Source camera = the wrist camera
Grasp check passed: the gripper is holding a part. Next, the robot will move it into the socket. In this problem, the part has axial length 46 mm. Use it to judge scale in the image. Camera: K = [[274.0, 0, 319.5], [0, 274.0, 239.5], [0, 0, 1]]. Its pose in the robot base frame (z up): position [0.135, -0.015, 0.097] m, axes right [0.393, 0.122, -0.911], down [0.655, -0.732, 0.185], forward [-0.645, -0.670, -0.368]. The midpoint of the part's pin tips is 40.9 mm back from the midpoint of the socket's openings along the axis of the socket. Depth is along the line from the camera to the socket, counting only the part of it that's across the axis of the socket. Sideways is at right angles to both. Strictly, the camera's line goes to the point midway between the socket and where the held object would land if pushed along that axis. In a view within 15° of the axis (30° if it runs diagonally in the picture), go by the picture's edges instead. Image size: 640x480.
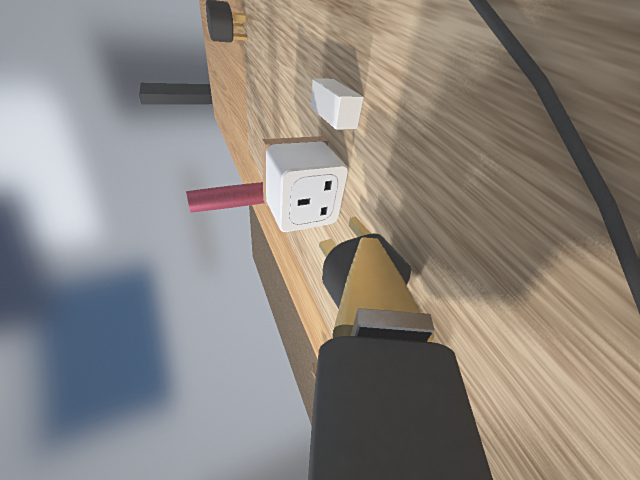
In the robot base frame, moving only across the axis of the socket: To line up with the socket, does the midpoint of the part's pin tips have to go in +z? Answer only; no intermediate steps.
No

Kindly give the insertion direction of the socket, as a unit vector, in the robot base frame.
[-1.00, 0.00, 0.00]

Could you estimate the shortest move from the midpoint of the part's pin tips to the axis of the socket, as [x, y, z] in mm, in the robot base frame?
[0.0, -0.2, -2.2]

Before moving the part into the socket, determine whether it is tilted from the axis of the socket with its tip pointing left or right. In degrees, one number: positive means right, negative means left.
-3

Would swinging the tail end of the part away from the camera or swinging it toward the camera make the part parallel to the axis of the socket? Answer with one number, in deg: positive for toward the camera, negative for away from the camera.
-1

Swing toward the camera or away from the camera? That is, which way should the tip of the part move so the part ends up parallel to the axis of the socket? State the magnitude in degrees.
Toward, 1°
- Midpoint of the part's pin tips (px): [336, 238]
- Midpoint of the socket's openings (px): [313, 200]
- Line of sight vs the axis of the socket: 42°
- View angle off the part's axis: 51°
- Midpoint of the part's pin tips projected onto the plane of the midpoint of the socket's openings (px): [310, 200]
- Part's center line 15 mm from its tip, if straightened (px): [347, 255]
